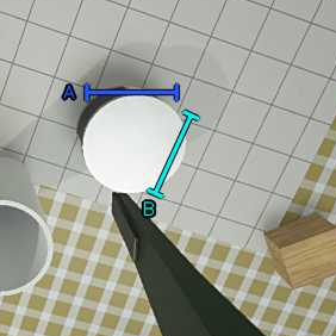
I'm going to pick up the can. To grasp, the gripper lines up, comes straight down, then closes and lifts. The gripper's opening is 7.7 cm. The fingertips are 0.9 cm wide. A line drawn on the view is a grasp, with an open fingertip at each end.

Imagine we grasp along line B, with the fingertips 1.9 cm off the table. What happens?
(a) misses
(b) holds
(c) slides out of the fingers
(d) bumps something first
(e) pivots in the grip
c
